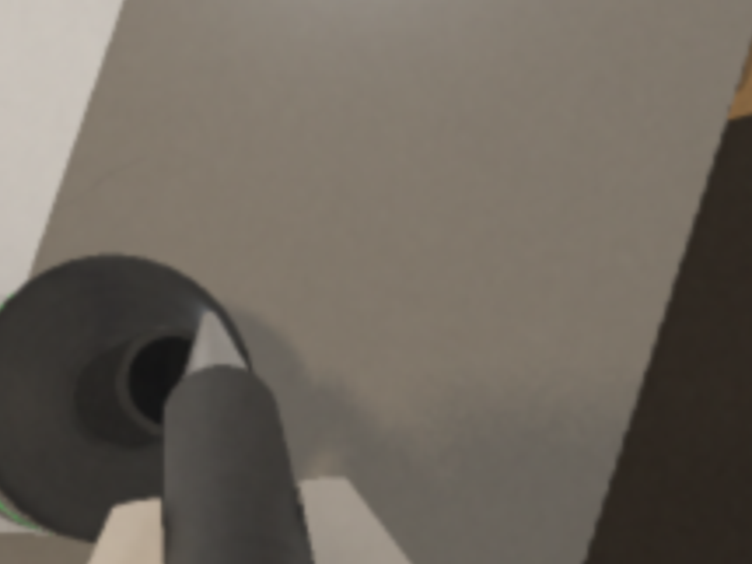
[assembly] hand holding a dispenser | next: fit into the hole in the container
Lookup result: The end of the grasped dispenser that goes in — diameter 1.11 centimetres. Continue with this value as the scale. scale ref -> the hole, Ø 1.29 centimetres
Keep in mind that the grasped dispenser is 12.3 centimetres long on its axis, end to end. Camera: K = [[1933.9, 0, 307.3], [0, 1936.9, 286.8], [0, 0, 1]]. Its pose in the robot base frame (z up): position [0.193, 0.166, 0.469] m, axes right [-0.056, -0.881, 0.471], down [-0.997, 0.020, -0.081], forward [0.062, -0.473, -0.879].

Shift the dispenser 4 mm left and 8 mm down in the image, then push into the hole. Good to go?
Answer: Not yet. Swing the dispenser's tail end 8.6° right and 18.0° up in the image, pivoting on its leading end. Then make that move, and guide it straight in.
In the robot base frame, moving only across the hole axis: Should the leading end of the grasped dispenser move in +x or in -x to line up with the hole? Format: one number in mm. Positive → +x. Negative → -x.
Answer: -8
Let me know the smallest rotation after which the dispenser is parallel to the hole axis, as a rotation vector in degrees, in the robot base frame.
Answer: [10, 17, -5]
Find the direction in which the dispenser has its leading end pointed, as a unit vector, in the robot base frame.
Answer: [0.28, -0.40, -0.87]
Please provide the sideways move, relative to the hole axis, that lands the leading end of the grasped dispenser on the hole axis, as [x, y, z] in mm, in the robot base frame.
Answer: [-8.1, 4.5, -1.0]
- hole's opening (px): [172, 381]
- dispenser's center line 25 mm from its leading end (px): [214, 364]
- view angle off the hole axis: 10.0°
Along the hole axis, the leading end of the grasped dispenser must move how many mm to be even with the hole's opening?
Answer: Unclear from nearly end-on: about 1 to 30 mm. A side view would settle it.
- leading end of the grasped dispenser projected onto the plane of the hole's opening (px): [201, 323]
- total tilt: 20.1°
